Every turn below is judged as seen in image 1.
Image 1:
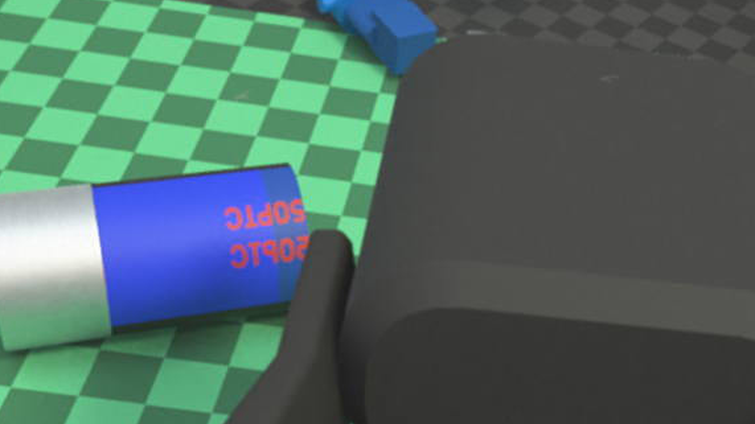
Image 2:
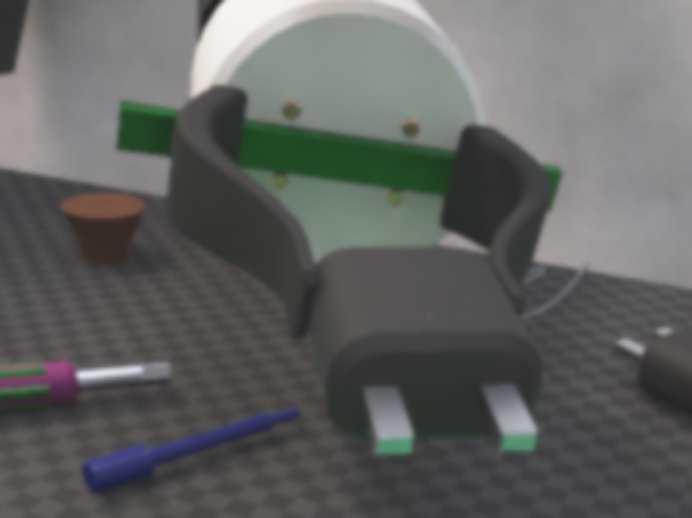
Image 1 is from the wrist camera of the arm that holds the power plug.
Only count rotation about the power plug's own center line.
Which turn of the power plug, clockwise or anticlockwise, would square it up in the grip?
Anticlockwise
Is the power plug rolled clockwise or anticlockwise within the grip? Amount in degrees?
8° clockwise
